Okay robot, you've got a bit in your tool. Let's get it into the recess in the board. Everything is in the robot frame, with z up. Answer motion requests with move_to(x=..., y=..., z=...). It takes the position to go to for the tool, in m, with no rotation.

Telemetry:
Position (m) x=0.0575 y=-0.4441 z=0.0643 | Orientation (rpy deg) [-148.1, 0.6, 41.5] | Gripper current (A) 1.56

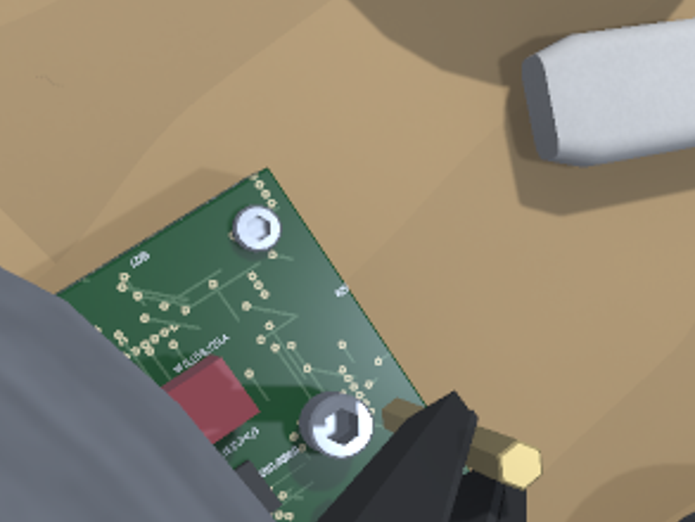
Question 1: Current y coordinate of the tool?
-0.4441 m
